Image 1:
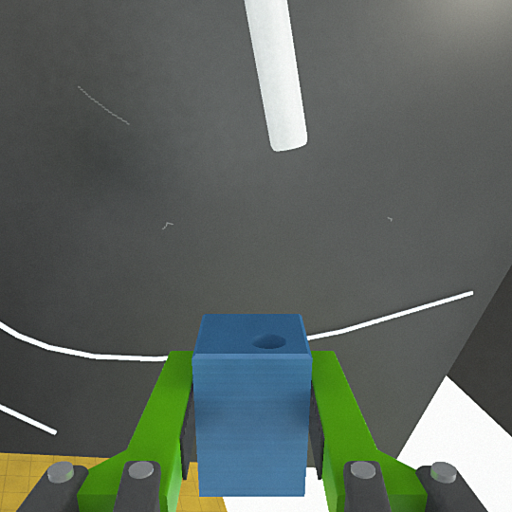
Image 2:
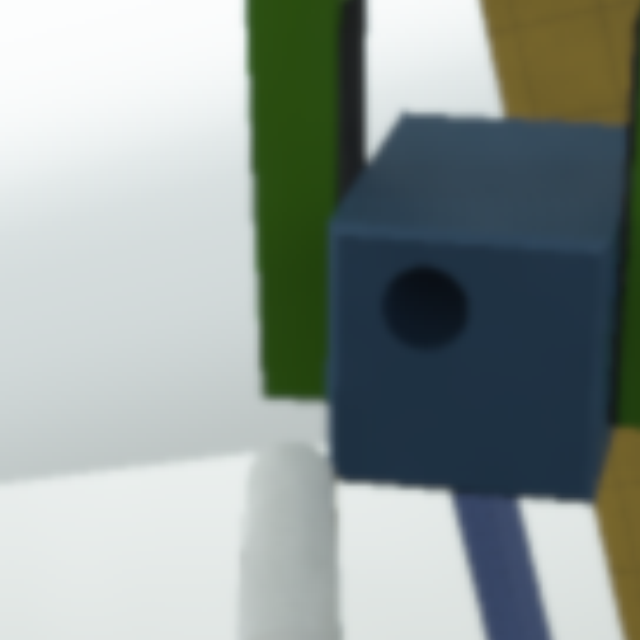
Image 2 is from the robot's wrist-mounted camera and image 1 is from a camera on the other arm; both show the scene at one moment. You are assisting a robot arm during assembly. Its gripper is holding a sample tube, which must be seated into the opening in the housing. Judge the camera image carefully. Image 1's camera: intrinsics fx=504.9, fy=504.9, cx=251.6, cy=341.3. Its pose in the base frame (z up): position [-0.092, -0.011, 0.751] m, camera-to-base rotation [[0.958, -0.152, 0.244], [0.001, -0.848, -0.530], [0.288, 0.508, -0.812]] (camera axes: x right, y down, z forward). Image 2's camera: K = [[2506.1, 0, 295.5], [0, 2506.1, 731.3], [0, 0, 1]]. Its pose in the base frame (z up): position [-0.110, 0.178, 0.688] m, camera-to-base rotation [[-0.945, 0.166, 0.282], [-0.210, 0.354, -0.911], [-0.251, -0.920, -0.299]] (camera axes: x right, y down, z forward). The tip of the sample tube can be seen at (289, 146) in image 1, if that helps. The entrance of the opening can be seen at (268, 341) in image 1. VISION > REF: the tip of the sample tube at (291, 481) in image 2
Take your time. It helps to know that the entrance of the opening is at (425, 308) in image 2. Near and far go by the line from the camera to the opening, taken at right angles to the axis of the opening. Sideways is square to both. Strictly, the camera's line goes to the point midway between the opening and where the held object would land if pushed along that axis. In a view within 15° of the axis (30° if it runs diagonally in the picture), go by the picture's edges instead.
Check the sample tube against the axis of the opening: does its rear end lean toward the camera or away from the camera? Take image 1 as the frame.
toward
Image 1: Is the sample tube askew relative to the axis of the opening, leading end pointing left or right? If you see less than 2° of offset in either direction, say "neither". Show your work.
Leading end at (289, 146)
20 mm back along its center line: (272, 43)
If it were straight, that would be at (292, 41)
The difference has a component of 20.1 px left
At about 4.94 px/mm, that's 20.1 / 4.94 = 4.1 mm
Its rear end leans asin(4.1 / 20) = 12° that way, so its leading end points right
Final answer: right
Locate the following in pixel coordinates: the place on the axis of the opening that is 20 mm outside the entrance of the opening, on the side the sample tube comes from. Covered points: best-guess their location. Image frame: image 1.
(269, 266)
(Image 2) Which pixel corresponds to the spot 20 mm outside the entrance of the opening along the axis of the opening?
(390, 377)
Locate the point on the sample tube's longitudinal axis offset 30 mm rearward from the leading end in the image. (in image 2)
(289, 601)
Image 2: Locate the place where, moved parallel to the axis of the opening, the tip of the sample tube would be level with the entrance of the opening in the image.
(386, 304)
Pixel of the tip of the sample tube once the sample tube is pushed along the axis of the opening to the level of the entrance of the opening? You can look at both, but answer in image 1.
(284, 341)
